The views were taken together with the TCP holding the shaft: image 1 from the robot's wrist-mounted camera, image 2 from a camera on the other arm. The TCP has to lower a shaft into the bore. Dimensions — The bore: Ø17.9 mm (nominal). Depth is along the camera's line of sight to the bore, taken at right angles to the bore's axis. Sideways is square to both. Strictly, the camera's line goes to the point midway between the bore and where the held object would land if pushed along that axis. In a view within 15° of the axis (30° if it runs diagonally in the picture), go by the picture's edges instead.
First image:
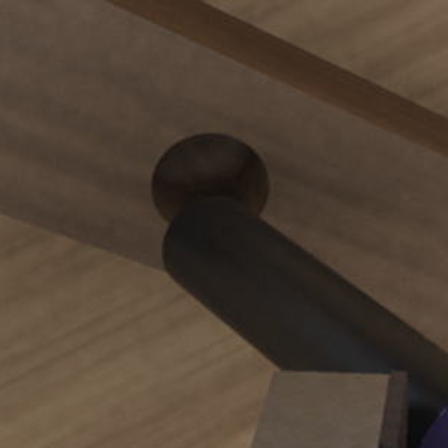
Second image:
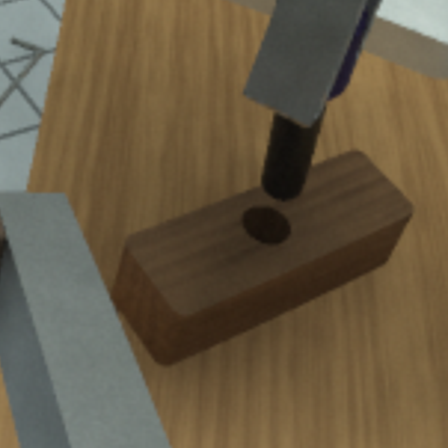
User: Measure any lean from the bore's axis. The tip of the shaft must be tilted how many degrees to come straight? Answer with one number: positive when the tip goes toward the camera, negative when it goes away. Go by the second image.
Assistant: +20.5°
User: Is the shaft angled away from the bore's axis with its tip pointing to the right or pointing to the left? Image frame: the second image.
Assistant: right
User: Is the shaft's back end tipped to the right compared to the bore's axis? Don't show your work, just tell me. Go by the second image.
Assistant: no
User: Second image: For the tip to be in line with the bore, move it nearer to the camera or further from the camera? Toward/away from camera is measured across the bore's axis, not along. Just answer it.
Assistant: nearer
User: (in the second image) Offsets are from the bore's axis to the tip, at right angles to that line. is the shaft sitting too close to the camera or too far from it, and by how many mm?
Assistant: too far from the camera, 2.8 mm
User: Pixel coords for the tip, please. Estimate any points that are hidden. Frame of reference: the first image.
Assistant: x=209, y=244
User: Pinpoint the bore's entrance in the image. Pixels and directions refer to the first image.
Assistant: x=211, y=187
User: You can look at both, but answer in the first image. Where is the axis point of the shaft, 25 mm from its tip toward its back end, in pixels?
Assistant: x=301, y=315
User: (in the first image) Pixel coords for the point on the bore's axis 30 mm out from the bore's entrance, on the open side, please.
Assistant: x=240, y=273
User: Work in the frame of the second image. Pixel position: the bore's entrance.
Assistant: x=266, y=224
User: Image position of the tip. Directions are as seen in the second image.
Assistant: x=282, y=180
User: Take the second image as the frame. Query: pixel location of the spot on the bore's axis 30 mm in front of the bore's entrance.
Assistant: x=291, y=161
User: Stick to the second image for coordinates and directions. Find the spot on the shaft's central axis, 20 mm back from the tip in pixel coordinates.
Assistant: x=290, y=150
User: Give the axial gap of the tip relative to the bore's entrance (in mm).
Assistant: 18.7
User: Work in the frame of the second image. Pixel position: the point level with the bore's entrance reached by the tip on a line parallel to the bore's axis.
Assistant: x=267, y=219
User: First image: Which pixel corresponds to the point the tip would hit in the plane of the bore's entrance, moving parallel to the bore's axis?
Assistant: x=193, y=192
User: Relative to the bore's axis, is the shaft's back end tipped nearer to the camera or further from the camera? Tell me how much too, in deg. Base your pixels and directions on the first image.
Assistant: 5.2° further
